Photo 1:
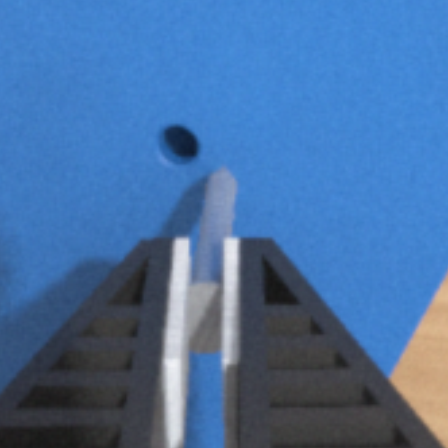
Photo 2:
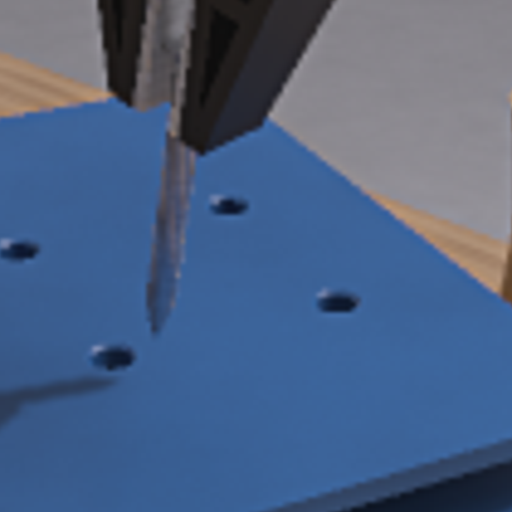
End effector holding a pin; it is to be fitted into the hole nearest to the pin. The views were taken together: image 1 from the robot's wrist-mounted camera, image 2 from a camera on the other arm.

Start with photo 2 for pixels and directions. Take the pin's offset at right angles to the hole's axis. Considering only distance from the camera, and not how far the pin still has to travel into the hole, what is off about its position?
It is too close to the camera
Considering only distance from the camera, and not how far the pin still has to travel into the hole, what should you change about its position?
Move it farther from the camera
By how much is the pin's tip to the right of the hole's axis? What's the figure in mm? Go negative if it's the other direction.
8
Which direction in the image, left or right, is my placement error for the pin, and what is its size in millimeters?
Right, 8 mm
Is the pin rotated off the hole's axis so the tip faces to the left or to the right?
left
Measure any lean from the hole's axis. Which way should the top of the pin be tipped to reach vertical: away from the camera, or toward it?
away
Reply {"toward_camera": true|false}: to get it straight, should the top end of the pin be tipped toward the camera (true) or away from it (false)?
{"toward_camera": false}
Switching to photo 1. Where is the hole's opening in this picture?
(177, 147)
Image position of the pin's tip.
(223, 168)
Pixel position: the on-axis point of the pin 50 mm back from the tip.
(206, 302)
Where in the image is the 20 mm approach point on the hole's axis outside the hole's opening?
(144, 188)
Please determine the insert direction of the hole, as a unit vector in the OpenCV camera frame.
[0.26, -0.35, 0.90]
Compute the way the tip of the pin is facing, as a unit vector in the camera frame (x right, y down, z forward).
[0.05, -0.37, 0.93]
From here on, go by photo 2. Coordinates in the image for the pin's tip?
(155, 336)
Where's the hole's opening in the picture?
(111, 356)
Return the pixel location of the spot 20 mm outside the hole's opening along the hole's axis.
(104, 252)
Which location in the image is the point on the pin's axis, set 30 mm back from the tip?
(176, 185)
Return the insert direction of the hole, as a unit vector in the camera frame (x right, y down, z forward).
[-0.03, 0.76, 0.65]
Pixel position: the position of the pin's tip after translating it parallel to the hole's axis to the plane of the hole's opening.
(157, 377)
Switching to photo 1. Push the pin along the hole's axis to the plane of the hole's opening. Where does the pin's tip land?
(234, 152)
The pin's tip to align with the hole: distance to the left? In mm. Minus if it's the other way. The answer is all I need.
11
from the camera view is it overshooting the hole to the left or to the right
to the right
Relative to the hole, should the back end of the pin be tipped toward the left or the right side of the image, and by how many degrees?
Toward the left side, 12 degrees
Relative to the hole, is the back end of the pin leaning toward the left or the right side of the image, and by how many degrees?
Toward the right side, 12 degrees
